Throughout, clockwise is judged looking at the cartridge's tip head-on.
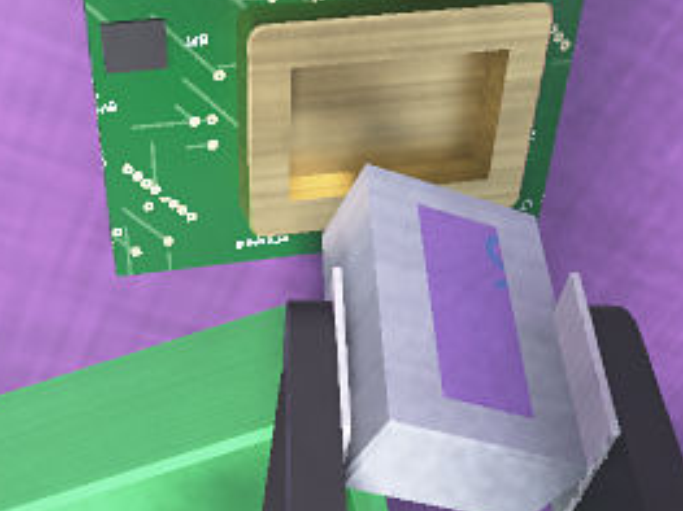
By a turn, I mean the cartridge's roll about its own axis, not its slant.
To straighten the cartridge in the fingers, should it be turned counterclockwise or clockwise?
Clockwise
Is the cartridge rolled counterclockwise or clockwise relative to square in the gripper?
Counterclockwise
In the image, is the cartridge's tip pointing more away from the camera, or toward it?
Away
